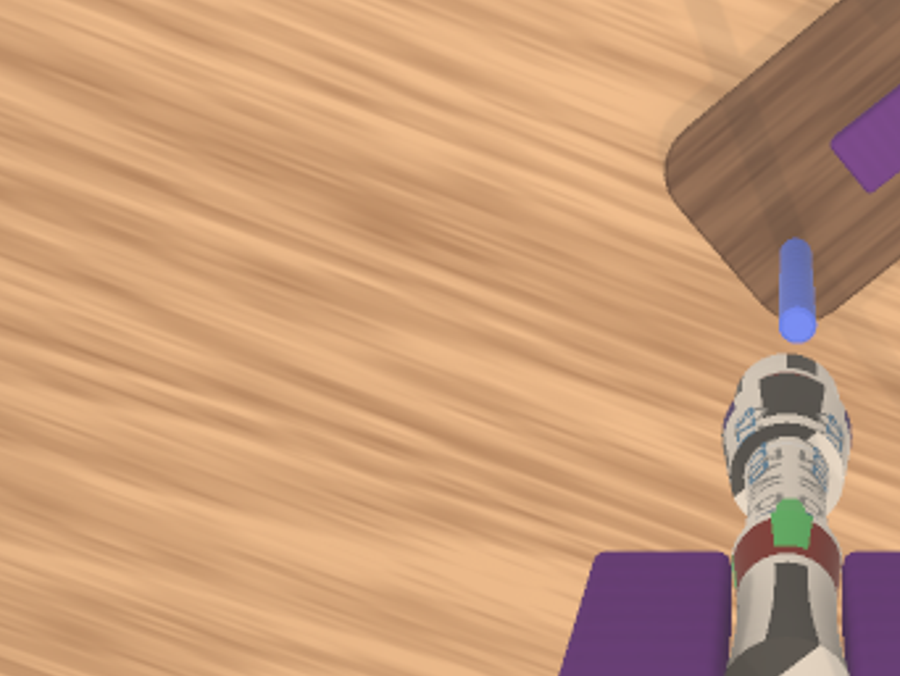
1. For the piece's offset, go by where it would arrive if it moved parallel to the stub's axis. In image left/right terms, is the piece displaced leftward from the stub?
Yes
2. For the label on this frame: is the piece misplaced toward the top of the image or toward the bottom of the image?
Top
